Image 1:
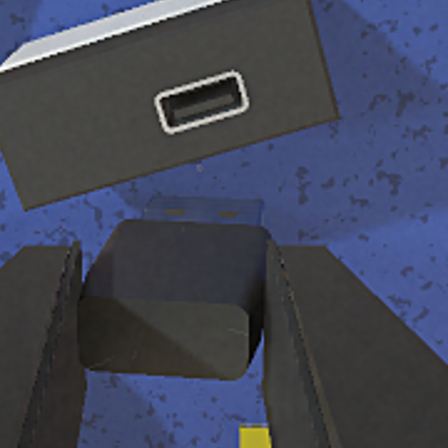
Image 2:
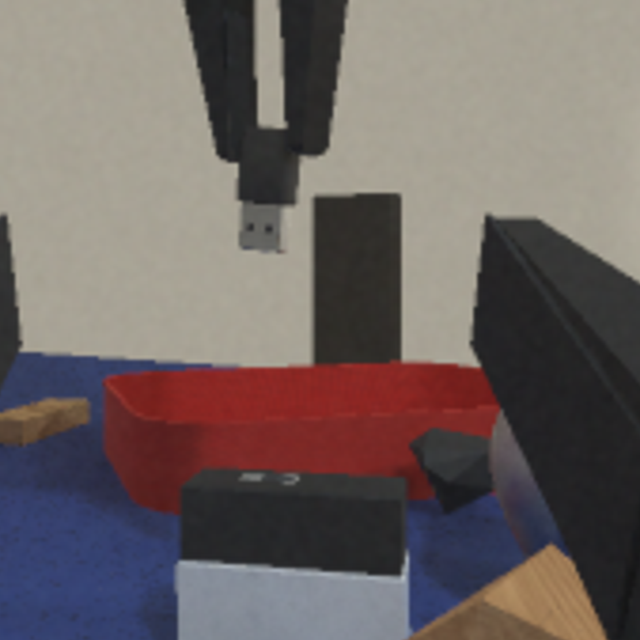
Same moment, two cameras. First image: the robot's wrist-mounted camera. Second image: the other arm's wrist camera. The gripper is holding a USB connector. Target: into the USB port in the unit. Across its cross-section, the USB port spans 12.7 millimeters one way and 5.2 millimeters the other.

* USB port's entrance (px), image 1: [201, 102]
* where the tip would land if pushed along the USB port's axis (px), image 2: [263, 477]
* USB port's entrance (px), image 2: [269, 478]

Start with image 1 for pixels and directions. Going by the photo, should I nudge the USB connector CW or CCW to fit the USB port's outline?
Nudge it 18° CCW.

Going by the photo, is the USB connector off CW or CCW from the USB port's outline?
It's off 18° CW.
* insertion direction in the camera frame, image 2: [0.00, 1.00, 0.01]
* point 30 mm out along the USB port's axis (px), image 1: [197, 152]
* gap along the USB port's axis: 57.8 mm
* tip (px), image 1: [207, 217]
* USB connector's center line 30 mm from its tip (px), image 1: [163, 334]

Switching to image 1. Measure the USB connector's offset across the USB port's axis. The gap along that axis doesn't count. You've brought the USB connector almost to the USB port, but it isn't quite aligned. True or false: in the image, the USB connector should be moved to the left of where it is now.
True

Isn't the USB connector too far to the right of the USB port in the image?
Yes
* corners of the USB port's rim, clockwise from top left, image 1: [158, 98], [235, 74], [244, 106], [168, 129]

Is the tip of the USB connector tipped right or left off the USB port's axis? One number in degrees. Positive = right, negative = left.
+6

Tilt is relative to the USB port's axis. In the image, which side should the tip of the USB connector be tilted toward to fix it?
Left
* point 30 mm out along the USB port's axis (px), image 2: [269, 360]

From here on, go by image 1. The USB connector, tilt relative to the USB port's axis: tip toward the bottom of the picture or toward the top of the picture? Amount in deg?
0 degrees

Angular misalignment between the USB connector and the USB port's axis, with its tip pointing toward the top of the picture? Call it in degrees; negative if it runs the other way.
0
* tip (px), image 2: [262, 250]
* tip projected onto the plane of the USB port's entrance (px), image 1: [212, 99]

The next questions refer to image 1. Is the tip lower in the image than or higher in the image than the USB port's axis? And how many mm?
higher, 0.4 mm
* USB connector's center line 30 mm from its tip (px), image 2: [271, 132]

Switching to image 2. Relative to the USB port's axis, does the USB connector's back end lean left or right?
right

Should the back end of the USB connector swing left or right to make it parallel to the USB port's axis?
left
